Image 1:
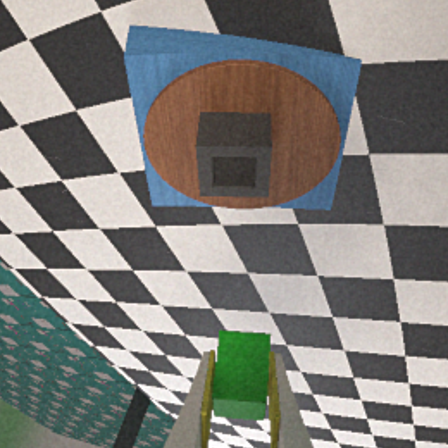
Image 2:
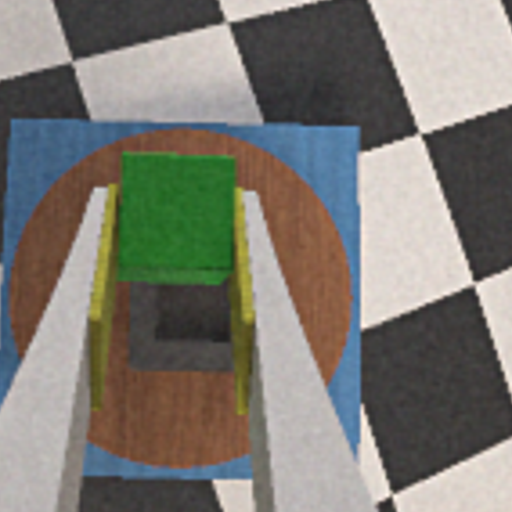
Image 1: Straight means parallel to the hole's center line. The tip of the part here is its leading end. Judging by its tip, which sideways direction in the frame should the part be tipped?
Left
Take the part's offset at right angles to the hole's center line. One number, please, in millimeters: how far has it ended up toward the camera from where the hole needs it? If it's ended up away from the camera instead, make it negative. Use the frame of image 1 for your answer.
-3 mm
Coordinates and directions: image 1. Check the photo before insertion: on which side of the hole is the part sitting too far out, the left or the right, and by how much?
The right, 6 mm
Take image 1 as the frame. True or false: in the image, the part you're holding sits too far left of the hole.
False
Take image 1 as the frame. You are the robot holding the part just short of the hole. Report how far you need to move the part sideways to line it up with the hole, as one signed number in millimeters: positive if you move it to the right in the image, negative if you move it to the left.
-6 mm
